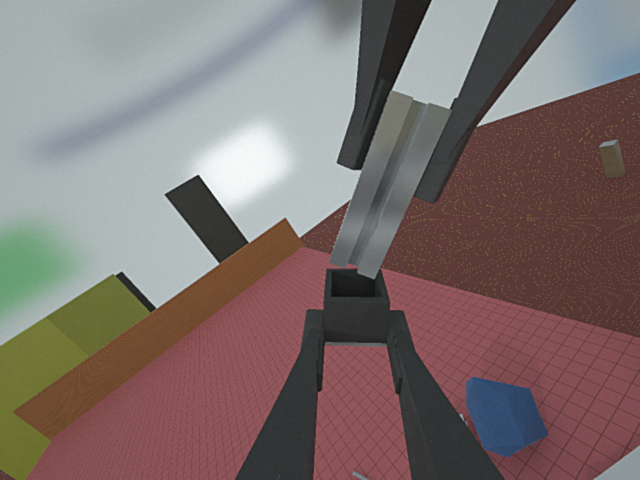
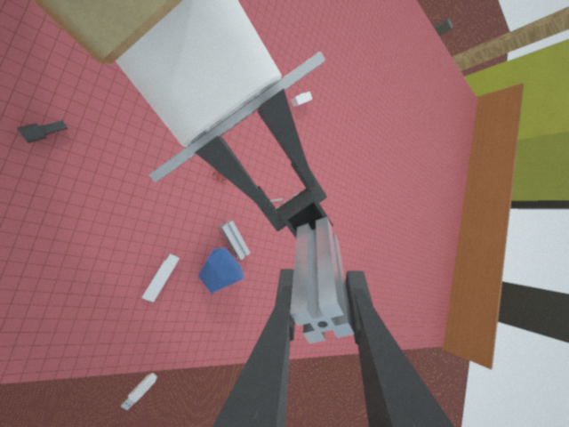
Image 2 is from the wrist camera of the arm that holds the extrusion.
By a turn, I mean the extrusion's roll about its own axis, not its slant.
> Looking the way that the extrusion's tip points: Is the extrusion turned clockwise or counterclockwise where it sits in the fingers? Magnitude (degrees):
23.7 degrees counterclockwise
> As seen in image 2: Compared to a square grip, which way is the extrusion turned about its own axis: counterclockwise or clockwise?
Counterclockwise
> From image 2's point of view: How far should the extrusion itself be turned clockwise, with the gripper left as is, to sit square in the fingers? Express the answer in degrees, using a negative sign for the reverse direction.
23.7
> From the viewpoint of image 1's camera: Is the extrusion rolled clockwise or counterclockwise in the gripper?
Counterclockwise
